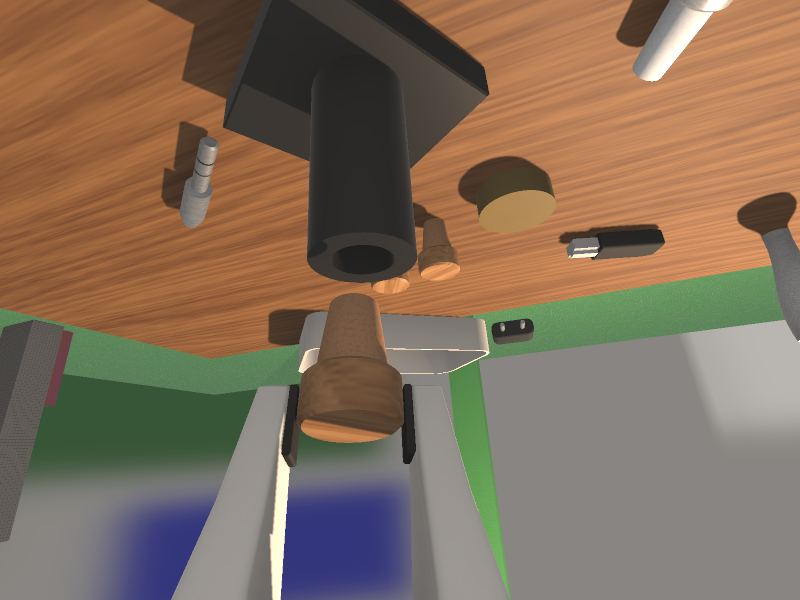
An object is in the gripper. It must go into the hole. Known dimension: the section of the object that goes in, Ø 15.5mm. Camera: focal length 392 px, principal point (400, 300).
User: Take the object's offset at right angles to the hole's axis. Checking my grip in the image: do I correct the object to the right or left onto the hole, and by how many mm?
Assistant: Right, 2 mm

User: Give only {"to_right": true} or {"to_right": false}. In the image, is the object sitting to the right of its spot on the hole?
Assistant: {"to_right": false}

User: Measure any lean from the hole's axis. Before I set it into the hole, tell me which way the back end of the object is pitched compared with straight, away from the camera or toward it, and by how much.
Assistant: Toward the camera by 15°

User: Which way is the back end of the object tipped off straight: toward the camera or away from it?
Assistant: The back end is tipped toward the camera.

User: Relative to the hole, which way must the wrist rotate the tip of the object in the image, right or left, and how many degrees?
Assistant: Left, 2 degrees

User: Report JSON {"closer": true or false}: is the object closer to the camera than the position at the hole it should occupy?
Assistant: {"closer": false}

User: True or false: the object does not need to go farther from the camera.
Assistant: True

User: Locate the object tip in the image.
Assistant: (354, 308)

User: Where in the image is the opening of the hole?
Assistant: (362, 260)

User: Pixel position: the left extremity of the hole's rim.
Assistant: (330, 261)

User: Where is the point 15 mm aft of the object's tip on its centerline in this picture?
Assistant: (352, 362)

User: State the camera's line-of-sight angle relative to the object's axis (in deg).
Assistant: 54

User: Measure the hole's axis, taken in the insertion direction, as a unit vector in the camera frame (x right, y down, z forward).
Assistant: [-0.06, -0.93, 0.36]

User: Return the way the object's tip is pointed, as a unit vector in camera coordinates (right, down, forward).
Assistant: [-0.05, -0.80, 0.60]

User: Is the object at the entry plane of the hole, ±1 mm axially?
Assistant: no

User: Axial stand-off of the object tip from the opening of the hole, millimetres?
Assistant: 12 mm

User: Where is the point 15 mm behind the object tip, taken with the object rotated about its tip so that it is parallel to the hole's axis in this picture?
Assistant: (355, 368)

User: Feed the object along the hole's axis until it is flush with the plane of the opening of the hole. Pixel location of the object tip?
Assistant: (353, 262)

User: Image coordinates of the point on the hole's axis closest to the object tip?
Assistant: (364, 306)
